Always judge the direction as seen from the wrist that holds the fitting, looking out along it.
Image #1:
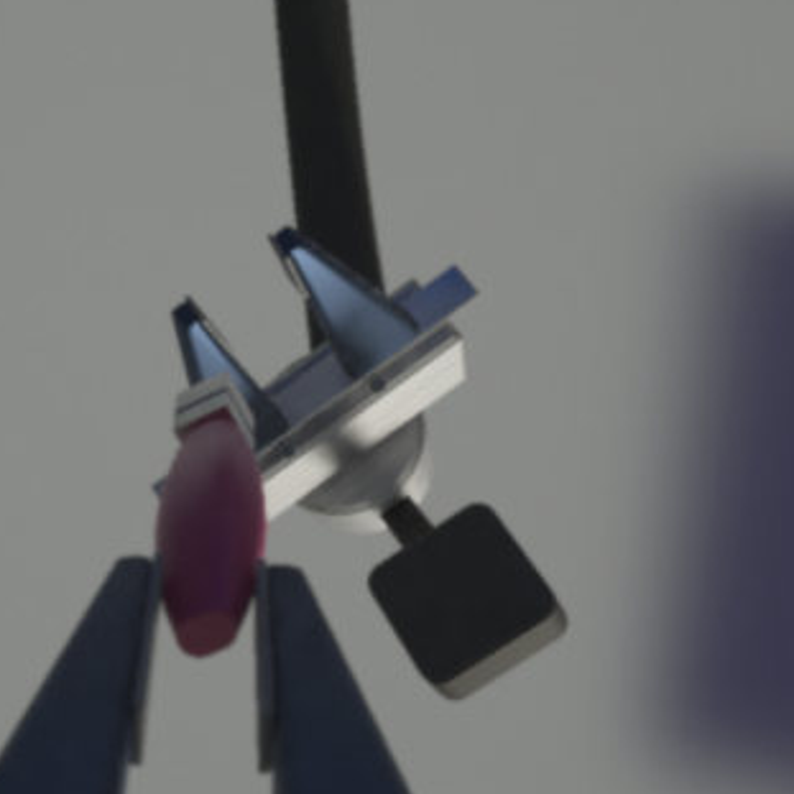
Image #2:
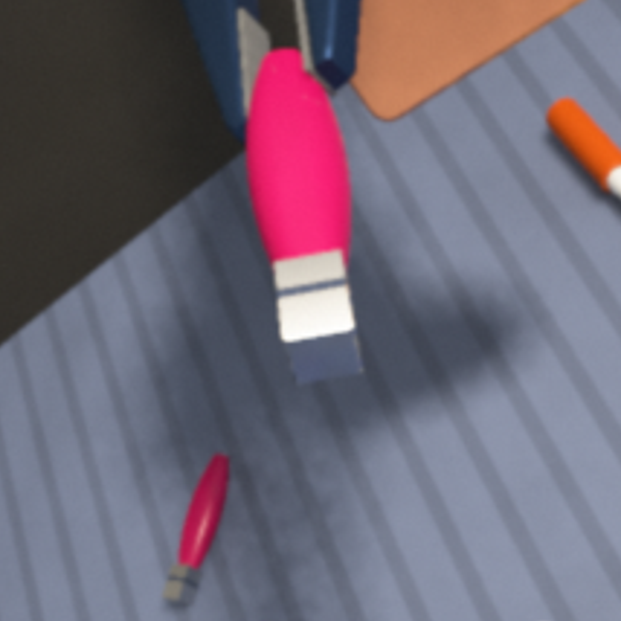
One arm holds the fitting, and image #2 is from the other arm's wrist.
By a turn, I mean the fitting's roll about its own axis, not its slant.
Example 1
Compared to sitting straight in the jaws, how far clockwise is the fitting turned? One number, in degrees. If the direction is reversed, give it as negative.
-30.5
